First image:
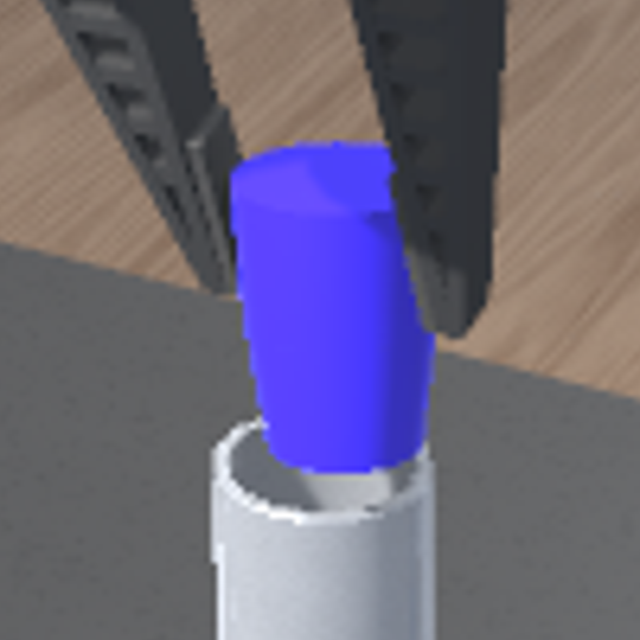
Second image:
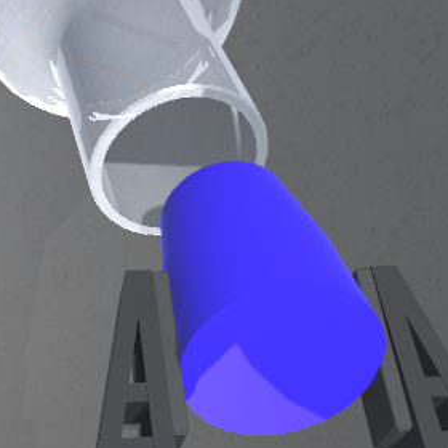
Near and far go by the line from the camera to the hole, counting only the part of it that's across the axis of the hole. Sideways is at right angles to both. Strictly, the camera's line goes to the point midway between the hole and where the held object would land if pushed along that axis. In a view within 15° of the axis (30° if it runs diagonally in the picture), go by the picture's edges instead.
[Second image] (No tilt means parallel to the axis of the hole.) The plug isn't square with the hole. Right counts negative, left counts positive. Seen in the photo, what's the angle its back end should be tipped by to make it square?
-2.0°

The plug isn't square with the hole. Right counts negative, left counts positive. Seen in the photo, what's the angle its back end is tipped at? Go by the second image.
2.0°

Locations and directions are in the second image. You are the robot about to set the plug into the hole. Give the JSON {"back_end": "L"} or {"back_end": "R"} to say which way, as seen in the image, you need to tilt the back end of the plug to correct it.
{"back_end": "R"}

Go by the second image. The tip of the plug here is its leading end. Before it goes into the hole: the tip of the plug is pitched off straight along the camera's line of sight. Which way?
Away from the lens

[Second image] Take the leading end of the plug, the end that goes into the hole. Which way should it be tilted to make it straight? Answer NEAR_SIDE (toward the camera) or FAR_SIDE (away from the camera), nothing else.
NEAR_SIDE

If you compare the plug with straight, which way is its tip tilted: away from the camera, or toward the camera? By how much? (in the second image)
Away from the camera, 6.6 degrees

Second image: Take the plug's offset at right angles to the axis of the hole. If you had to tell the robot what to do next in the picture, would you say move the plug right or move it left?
I'd say move it left.

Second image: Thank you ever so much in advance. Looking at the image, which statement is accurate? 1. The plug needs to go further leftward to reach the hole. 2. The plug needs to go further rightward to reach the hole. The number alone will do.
1

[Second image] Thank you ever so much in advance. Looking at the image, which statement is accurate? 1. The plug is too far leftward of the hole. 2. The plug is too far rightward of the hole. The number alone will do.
2

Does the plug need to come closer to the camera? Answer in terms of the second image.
Yes.

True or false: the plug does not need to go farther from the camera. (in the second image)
True

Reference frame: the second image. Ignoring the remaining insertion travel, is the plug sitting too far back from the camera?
Yes.
